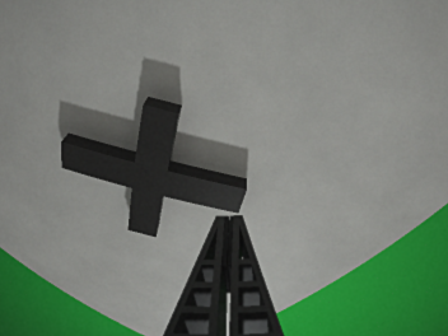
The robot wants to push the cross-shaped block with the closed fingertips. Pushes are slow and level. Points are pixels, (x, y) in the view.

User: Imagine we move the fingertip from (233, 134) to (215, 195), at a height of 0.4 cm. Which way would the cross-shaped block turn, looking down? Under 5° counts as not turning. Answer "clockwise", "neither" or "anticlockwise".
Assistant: clockwise
